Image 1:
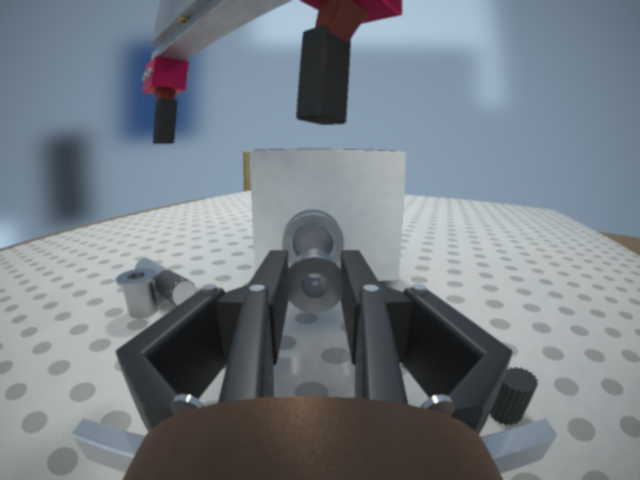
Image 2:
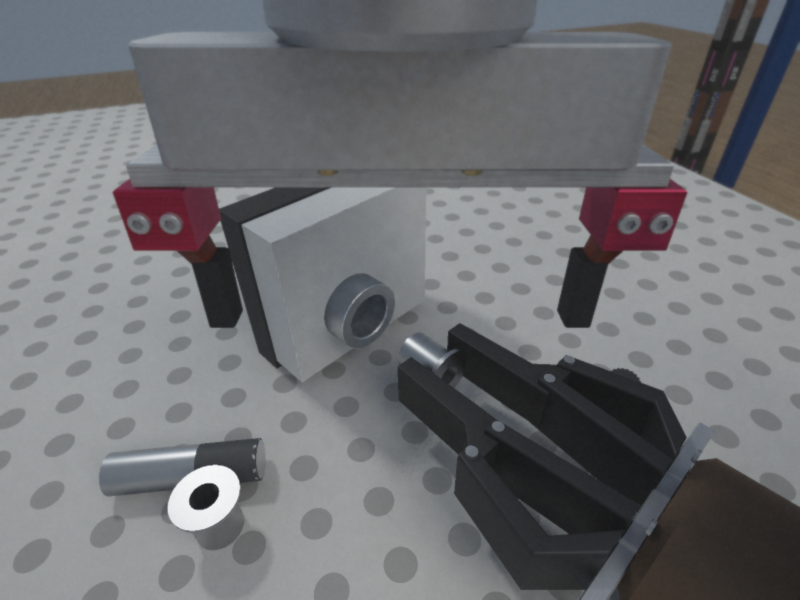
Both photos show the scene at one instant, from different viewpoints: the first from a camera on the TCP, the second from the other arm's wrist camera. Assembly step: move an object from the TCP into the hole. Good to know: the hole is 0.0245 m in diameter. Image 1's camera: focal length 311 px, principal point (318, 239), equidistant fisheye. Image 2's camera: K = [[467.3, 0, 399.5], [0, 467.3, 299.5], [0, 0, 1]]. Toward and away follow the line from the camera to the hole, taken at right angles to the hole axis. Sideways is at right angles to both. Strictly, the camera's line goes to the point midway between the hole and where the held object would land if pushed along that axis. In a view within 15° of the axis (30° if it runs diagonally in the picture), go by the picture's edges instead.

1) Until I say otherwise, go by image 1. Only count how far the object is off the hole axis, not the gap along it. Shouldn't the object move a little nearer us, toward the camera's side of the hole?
Yes

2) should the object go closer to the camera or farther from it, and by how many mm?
closer to the camera, 3 mm
